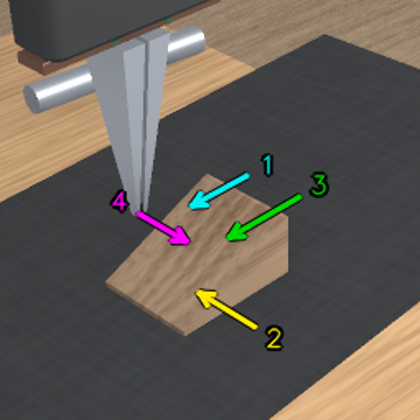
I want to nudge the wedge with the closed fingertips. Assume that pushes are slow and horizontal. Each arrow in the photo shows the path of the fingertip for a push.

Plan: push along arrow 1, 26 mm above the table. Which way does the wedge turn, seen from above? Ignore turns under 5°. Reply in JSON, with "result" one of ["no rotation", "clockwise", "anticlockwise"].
{"result": "anticlockwise"}

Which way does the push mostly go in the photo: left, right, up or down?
left

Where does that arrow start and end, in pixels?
From (246, 175) to (192, 205)
